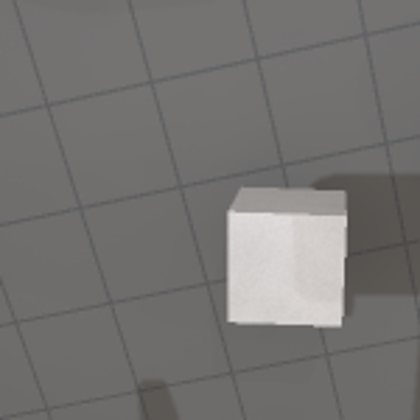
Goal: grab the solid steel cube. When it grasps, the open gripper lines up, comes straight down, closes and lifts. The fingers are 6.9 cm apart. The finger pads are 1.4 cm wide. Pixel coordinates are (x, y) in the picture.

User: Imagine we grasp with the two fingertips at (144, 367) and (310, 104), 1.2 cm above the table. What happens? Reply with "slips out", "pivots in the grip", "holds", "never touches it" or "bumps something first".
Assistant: slips out
